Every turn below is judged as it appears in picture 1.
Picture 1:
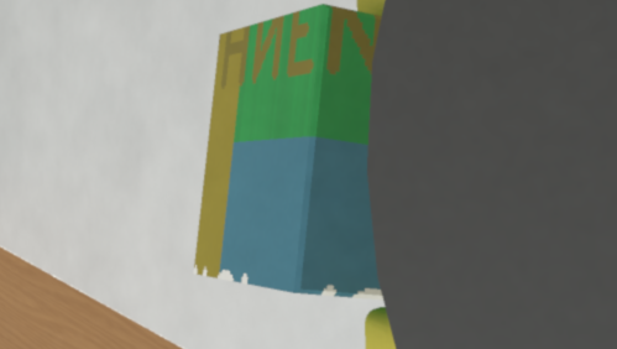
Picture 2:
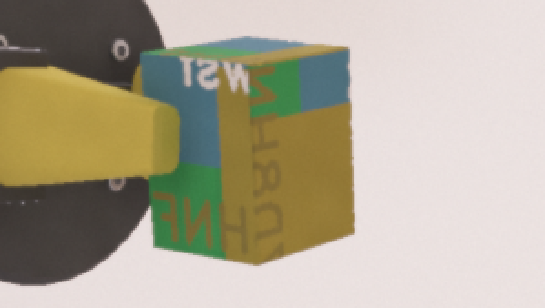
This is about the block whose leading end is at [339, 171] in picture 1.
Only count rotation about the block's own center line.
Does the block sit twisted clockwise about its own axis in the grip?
Yes
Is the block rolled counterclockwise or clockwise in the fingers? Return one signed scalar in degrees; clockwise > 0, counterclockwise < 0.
8
